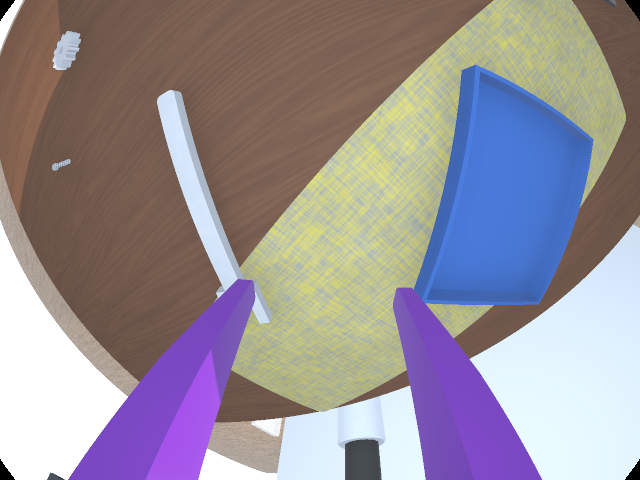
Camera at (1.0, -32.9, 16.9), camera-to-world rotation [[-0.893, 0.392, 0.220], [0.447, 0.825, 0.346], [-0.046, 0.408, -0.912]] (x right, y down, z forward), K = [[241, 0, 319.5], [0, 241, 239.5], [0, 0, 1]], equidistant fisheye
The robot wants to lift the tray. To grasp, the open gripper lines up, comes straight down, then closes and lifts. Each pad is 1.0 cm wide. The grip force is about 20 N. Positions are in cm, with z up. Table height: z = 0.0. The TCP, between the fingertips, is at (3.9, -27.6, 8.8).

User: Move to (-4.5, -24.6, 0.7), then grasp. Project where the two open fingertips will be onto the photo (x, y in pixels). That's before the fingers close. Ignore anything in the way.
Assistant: (409, 211) and (476, 217)

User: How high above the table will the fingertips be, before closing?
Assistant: 0.7 cm

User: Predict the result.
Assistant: It's held firmly, and lifts cleanly.

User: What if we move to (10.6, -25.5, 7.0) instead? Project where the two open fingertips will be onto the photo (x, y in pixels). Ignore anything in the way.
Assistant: (201, 326) and (290, 338)

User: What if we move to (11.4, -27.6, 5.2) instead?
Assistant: (186, 290) and (266, 300)

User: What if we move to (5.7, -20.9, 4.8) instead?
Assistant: (303, 332) and (386, 335)

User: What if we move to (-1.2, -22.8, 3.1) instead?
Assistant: (383, 264) and (460, 266)
